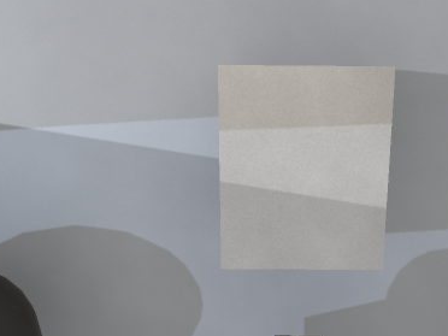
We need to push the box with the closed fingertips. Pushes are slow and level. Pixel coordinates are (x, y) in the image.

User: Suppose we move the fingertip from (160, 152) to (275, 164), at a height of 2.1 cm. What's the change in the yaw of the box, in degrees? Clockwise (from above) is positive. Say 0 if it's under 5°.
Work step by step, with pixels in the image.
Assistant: In the image, it goes mostly right.
The center of mass is at (300, 162). Projected to the push's height, it's at (302, 167).
The push's line passes through the center of mass.
Pushing right, through the center of mass, slides it with almost no turn.
Answer: 0
